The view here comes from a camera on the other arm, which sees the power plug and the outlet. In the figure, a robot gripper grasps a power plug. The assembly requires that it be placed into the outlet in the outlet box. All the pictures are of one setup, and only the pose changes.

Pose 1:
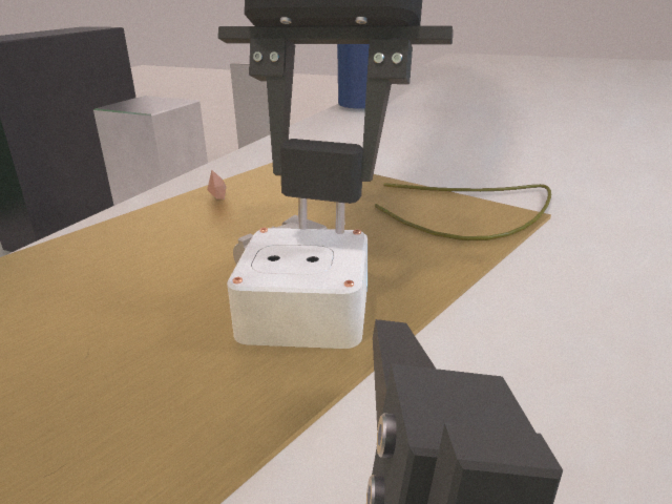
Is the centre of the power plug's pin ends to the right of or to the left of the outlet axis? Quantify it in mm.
14.4 mm right

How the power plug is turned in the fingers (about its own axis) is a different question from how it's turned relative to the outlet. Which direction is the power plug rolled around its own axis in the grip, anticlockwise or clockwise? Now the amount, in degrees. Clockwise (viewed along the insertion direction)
0°

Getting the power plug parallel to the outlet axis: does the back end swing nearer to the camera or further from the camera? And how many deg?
1° further

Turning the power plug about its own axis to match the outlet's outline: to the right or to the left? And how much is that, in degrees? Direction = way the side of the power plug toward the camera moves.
9° right

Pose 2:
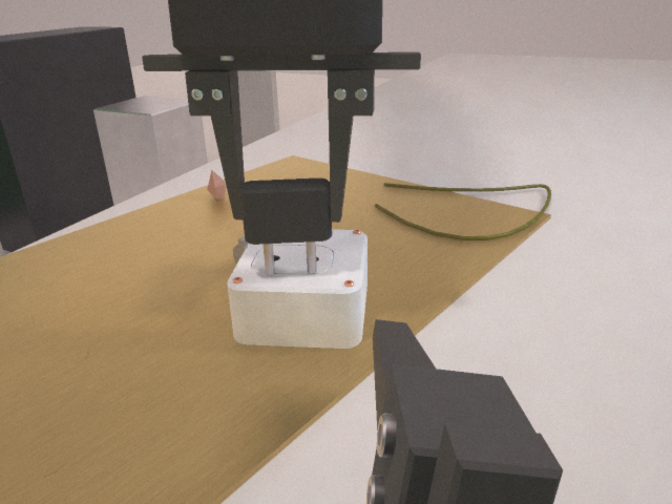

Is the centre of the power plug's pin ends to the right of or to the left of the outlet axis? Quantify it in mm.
1.3 mm left

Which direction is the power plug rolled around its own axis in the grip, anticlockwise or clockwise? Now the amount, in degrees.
10° anticlockwise

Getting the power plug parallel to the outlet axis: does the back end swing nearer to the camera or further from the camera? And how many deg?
0°

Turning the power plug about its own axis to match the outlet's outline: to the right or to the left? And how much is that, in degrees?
9° left

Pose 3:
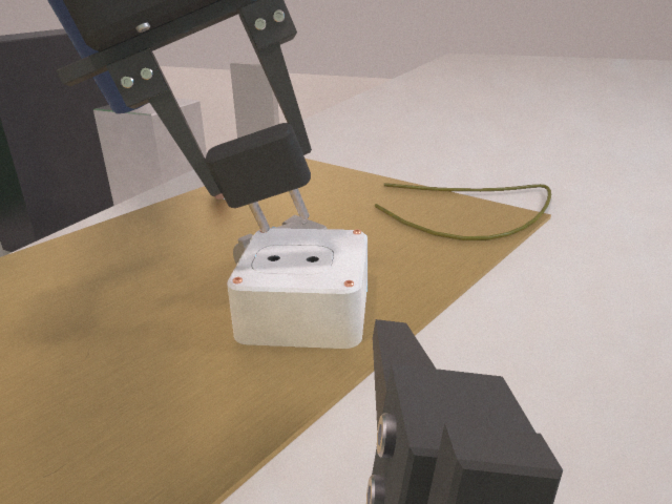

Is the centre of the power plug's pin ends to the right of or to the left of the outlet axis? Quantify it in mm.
2.4 mm left

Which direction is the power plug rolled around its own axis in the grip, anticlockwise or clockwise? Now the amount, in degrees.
15° clockwise

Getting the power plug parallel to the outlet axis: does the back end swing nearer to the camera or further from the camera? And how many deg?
8° further

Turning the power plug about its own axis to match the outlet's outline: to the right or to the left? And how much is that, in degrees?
8° left

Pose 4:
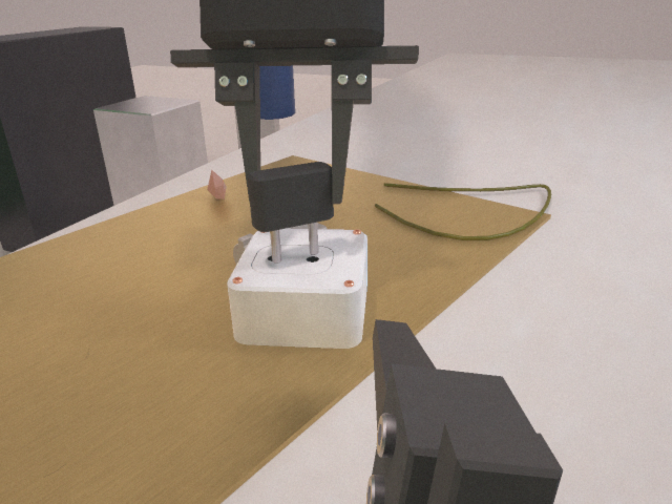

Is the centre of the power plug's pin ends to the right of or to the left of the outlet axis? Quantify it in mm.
1.3 mm right

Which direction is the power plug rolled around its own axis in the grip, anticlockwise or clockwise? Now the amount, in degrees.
29° anticlockwise

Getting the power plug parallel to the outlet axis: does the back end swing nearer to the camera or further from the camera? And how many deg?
2° nearer

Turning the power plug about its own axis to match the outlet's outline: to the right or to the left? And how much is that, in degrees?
32° left

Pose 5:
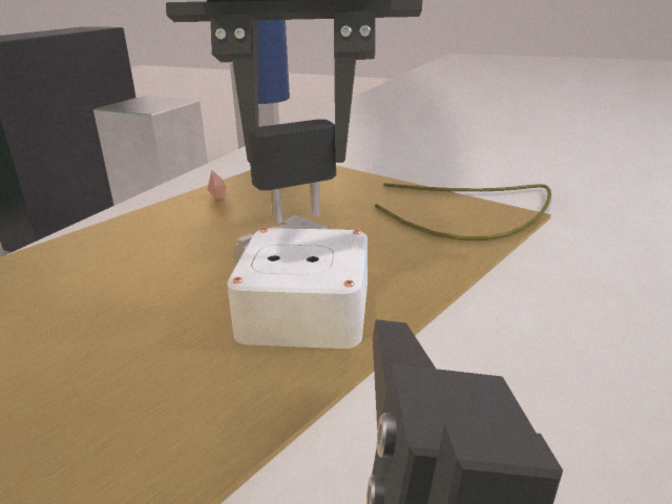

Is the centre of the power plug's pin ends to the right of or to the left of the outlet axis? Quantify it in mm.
3.0 mm right

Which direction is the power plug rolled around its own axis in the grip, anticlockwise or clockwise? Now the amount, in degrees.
27° anticlockwise

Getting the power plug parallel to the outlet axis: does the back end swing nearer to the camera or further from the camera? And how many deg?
0°

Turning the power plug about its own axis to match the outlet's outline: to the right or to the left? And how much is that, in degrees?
31° left

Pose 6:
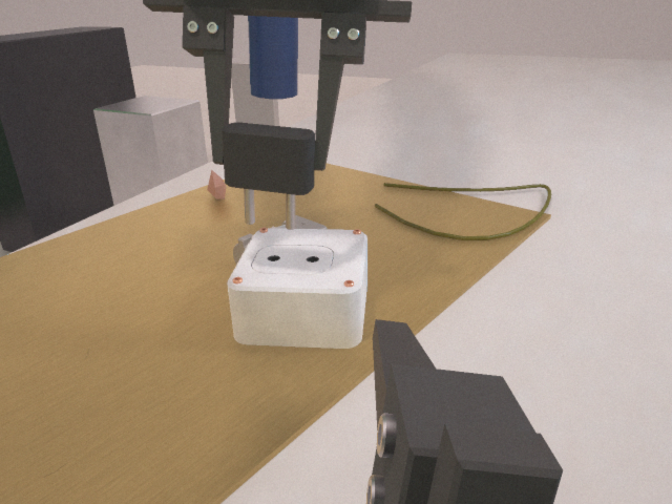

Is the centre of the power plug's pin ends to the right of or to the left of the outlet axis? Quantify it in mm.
9.4 mm left

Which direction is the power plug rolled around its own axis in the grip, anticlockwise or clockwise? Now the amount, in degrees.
9° clockwise

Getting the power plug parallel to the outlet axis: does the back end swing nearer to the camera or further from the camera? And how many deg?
1° further

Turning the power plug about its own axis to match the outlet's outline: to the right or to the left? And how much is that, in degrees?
8° right

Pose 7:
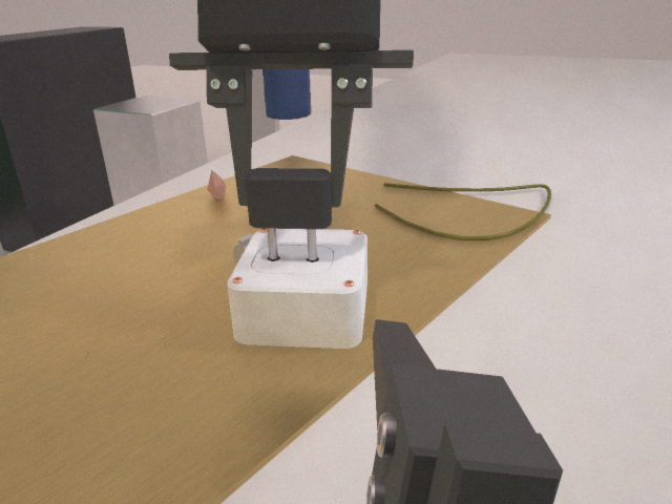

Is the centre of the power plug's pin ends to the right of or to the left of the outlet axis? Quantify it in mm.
0.0 mm

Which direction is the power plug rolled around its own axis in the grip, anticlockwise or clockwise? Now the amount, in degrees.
0°

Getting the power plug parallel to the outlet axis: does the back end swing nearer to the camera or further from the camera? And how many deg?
0°

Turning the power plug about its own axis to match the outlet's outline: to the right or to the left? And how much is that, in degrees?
0°

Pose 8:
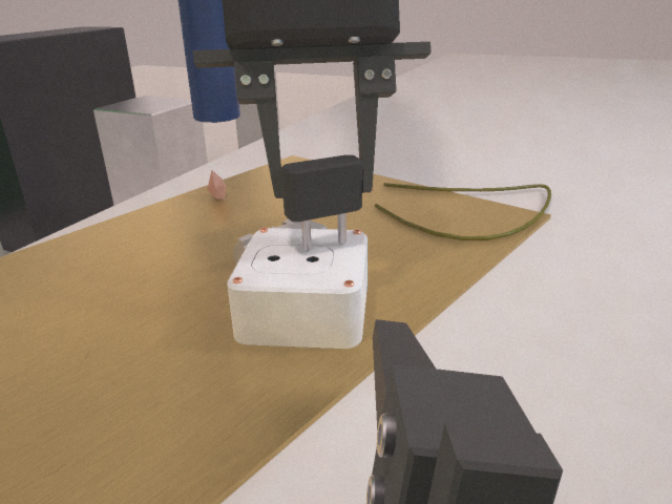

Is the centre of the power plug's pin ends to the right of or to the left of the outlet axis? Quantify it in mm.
15.9 mm right

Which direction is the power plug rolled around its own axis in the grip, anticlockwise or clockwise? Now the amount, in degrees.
16° anticlockwise

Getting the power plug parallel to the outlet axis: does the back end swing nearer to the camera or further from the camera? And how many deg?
0°

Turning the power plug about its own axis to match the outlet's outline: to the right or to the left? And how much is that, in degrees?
29° left
